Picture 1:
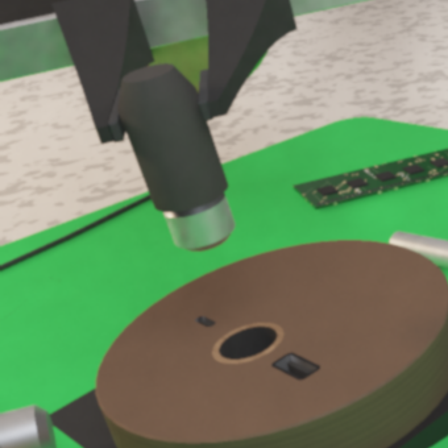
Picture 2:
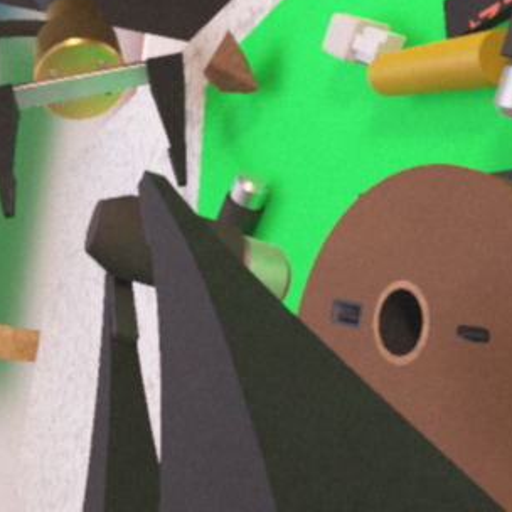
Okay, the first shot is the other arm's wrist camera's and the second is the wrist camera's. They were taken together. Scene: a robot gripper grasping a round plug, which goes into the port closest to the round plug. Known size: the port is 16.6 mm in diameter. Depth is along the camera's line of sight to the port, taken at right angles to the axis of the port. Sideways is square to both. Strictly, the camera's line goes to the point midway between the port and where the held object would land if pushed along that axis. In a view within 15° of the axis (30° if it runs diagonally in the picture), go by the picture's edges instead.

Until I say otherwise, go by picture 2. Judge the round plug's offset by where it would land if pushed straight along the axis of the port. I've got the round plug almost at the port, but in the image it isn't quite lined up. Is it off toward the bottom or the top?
top
